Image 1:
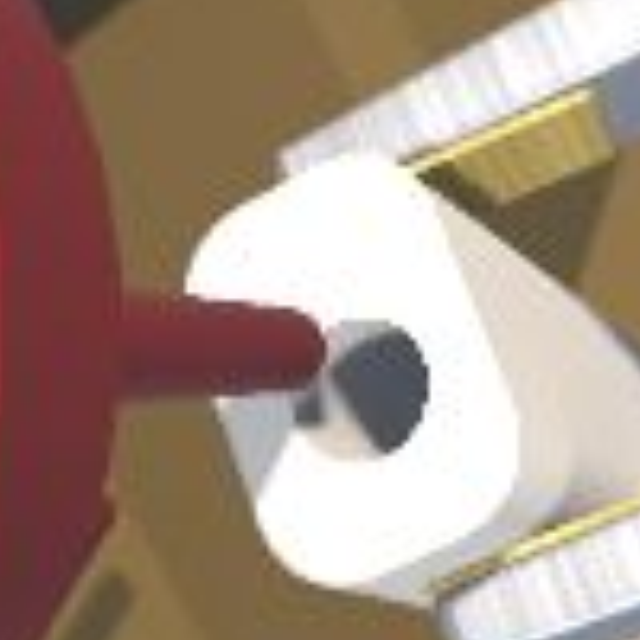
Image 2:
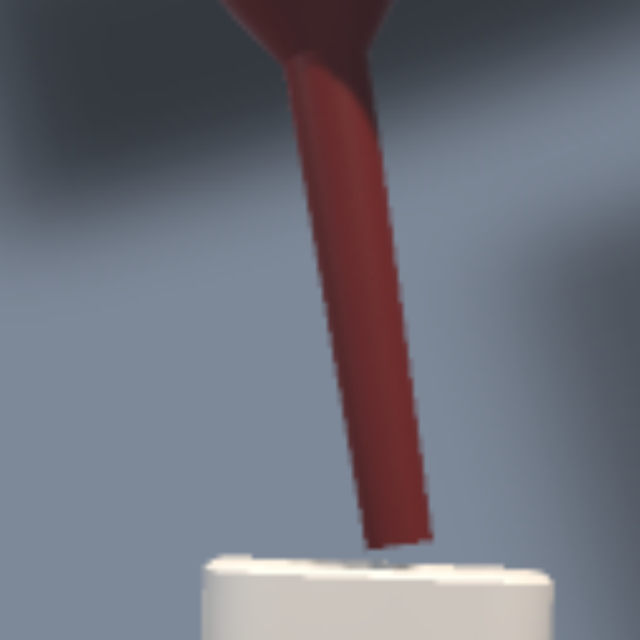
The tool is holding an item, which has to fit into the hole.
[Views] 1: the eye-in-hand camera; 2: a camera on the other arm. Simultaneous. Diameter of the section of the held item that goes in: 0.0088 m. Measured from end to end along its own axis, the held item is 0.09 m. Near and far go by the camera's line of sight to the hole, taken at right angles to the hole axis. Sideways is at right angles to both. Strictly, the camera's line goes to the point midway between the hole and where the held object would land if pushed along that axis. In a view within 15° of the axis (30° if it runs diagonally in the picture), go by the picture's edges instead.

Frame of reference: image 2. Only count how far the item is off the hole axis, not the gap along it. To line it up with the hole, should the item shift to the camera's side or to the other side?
the camera's side

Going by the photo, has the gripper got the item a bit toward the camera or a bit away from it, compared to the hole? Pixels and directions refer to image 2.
A bit away from the camera, 4 mm.

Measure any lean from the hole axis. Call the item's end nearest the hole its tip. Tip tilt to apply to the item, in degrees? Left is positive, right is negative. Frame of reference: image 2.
+11.1°

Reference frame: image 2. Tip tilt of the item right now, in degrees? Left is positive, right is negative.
-11.1°

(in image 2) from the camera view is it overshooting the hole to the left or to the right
to the right

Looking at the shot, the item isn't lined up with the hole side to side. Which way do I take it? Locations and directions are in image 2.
Left
